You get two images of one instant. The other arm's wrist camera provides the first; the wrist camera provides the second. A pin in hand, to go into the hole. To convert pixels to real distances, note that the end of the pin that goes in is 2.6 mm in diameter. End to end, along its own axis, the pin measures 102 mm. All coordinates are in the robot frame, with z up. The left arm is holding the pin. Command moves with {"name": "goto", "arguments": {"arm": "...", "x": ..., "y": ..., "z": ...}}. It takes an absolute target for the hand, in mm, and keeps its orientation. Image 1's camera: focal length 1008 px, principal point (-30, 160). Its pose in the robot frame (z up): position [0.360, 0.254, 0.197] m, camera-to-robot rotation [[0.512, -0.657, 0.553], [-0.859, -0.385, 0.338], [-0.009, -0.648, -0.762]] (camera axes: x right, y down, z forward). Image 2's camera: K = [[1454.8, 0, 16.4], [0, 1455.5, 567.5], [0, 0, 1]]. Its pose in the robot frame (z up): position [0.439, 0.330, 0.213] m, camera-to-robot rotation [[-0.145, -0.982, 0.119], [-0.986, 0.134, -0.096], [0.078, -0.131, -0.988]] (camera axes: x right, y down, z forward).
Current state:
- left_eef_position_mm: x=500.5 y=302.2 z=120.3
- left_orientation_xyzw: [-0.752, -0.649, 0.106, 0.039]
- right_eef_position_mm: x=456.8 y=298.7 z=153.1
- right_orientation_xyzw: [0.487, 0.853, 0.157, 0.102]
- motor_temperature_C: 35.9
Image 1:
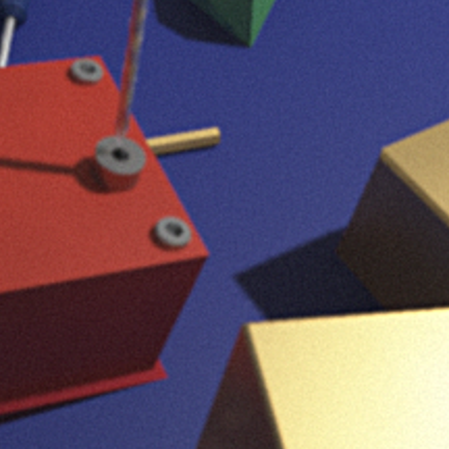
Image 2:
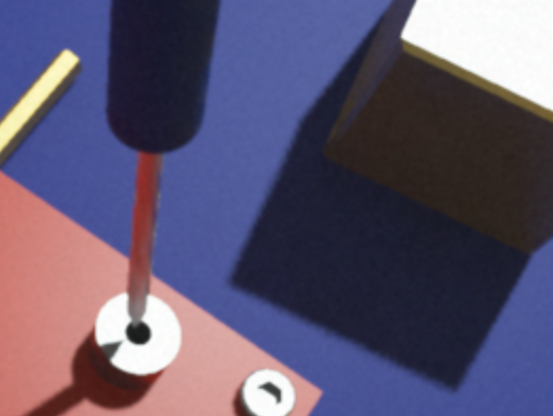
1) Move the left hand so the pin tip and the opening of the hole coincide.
{"name": "goto", "arguments": {"arm": "left", "x": 500.2, "y": 301.5, "z": 118.4}}
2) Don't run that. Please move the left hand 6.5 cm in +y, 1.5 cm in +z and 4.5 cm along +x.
{"name": "goto", "arguments": {"arm": "left", "x": 545.5, "y": 367.2, "z": 135.3}}
